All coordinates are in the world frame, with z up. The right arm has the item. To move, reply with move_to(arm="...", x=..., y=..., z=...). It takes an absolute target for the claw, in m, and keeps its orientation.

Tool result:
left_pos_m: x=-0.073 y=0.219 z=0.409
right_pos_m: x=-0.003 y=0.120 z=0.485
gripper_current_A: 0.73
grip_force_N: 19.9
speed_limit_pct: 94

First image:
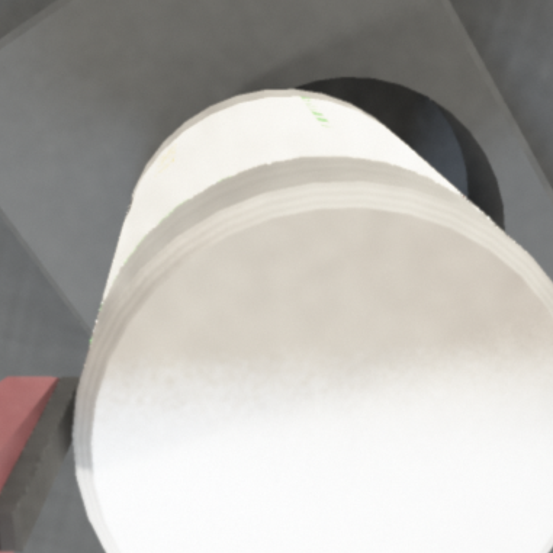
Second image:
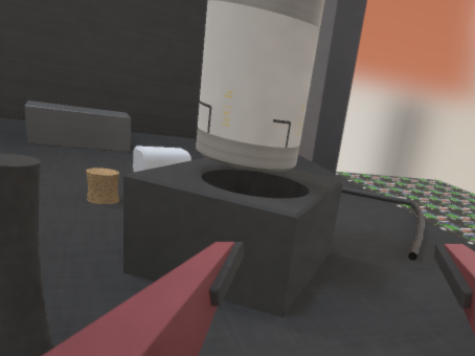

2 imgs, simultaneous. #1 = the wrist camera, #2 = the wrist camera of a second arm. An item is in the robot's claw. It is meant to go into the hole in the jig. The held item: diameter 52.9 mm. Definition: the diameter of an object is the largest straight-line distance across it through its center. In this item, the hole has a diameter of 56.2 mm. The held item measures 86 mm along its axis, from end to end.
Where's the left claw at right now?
x=-0.073 y=0.219 z=0.409
